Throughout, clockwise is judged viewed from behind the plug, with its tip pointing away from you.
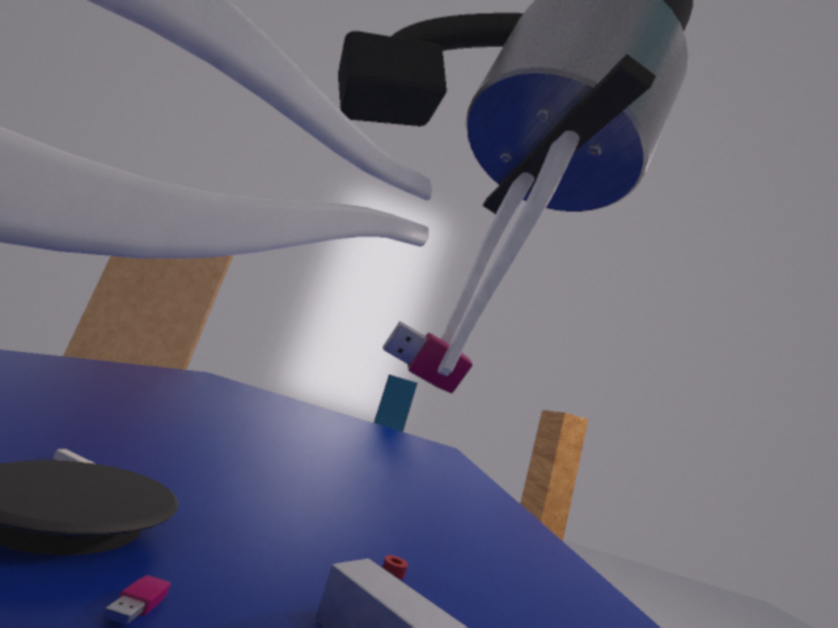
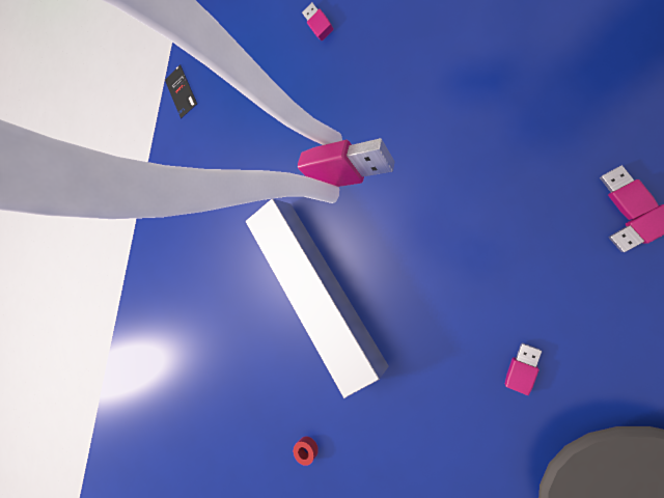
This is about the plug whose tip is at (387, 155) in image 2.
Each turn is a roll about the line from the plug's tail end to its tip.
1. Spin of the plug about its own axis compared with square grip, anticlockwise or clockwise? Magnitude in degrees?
anticlockwise, 25°
